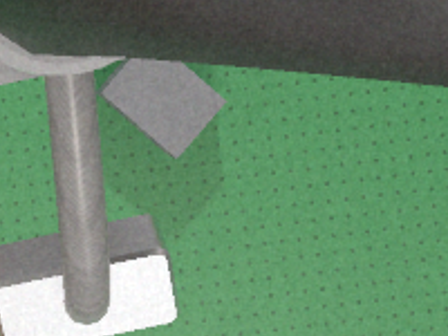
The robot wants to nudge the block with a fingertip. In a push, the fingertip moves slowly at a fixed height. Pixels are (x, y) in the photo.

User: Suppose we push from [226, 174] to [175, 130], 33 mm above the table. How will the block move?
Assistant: It slides, and turns clockwise by about 20° (seen from above).
